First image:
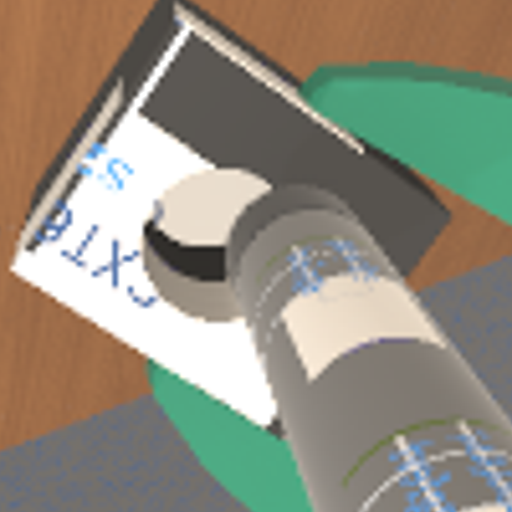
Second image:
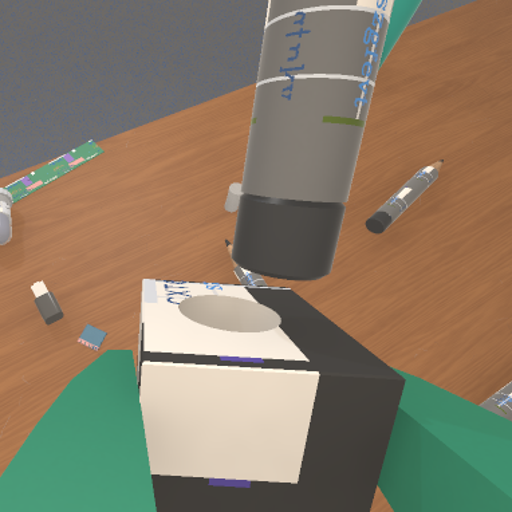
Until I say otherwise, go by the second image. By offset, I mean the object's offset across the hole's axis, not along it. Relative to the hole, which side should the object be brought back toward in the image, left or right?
Left
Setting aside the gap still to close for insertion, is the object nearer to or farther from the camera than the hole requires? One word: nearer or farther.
nearer
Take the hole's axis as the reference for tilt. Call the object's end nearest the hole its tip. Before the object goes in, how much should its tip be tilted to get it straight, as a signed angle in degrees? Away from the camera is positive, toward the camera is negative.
-2.1°
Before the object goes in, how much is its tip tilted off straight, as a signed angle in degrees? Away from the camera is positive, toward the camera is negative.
+2.1°
